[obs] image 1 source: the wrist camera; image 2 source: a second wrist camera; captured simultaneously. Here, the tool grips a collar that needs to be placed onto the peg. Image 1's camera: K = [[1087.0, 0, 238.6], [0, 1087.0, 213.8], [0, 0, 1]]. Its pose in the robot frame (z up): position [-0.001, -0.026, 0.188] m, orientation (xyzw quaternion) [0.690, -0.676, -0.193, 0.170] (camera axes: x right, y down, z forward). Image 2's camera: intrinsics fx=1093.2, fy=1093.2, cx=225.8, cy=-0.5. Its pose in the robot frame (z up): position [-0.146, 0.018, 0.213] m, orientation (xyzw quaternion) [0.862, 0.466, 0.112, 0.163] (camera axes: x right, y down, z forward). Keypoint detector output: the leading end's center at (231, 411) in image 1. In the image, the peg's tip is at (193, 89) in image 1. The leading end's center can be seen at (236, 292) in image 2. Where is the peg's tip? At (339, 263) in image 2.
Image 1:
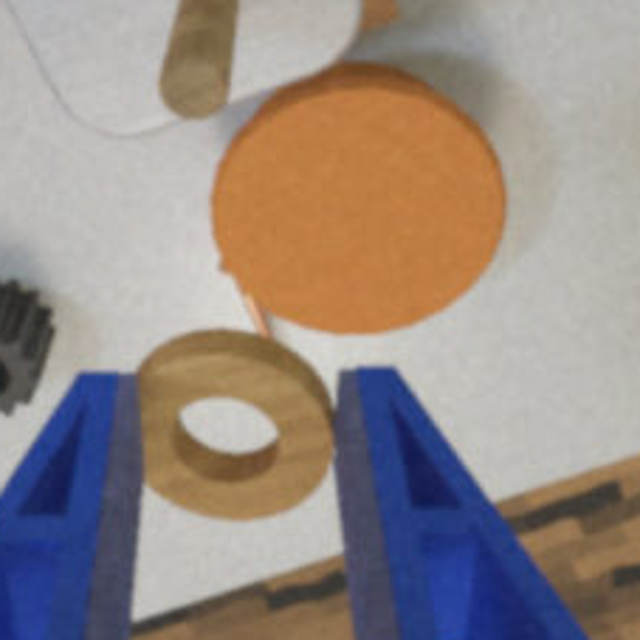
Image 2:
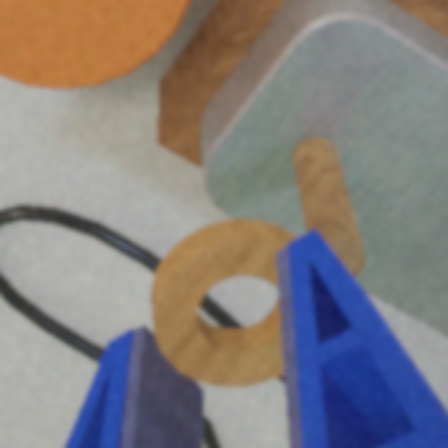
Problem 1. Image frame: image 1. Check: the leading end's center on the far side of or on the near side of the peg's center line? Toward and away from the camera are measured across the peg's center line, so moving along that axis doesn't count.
far side
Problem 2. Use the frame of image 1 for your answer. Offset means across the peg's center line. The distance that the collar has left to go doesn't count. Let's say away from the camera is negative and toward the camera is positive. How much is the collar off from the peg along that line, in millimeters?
-22.2 mm
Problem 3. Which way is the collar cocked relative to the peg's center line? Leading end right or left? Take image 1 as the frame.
right
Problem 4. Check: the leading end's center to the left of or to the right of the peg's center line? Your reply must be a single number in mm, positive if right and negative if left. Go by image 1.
+7.8
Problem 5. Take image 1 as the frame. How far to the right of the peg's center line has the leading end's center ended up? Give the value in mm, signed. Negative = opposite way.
+7.8
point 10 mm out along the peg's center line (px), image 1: (186, 128)
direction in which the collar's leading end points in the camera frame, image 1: [0.13, -0.49, 0.86]
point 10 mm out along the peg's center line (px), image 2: (349, 306)
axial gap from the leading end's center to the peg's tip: 27.1 mm
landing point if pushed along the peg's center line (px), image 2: (226, 173)
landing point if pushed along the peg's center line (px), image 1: (240, 265)
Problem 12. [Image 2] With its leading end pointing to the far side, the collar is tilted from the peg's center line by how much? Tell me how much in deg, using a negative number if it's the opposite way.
+2
